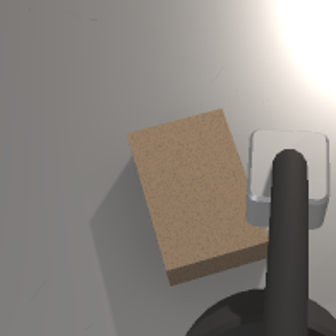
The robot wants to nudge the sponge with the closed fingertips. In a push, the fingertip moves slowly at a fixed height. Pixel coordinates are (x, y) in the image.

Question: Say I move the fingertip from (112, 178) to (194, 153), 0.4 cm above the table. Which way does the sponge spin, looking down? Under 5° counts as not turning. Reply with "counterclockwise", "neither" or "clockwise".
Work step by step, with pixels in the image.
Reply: In the image, it goes mostly right.
The center of mass is at (196, 195). Projected to the push's height, it's at (197, 201).
The push's line passes above the center of mass.
Pushing right, above the center of mass, turns it clockwise.
Answer: clockwise
